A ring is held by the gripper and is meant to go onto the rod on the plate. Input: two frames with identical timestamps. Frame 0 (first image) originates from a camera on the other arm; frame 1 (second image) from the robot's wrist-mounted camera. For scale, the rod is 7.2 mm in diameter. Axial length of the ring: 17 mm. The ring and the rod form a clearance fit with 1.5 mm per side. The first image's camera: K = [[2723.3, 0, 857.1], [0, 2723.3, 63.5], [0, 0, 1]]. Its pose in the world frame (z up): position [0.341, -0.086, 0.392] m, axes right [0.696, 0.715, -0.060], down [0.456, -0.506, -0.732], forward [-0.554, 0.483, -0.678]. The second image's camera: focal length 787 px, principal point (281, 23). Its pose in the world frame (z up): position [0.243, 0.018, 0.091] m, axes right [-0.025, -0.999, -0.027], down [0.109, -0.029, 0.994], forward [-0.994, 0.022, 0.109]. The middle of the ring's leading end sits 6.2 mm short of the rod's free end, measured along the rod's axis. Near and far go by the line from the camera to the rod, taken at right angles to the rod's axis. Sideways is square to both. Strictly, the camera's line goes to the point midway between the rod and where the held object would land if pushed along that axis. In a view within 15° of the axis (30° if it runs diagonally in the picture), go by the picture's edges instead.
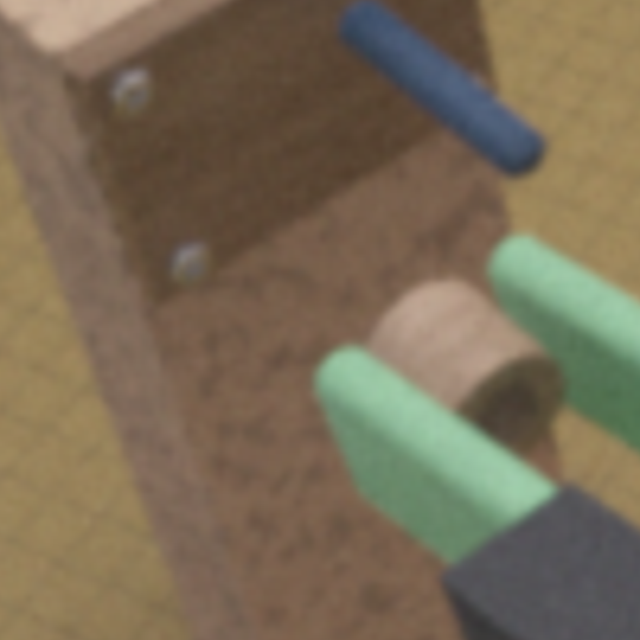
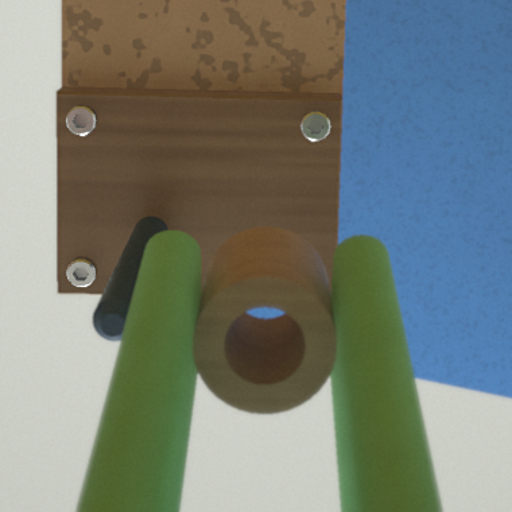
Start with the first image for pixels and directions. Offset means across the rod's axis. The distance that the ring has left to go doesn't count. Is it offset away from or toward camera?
Toward
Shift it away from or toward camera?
Away
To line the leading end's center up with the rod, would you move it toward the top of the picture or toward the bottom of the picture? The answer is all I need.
up
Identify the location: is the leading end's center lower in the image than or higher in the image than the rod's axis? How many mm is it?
25.7 mm lower
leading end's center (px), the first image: (422, 341)
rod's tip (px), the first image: (532, 162)
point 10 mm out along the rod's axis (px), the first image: (581, 202)
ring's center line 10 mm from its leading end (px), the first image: (470, 384)
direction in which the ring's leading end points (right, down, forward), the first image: [-0.67, -0.47, 0.57]
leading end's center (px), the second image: (266, 285)
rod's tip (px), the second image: (112, 325)
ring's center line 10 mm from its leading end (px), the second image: (265, 318)
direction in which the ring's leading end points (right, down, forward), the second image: [-0.01, -0.11, 0.99]
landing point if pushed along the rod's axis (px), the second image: (266, 267)
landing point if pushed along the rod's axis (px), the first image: (393, 315)
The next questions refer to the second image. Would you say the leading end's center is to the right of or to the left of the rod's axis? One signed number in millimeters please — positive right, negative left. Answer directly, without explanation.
21.1
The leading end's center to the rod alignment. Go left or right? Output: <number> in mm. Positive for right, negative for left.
-21.1
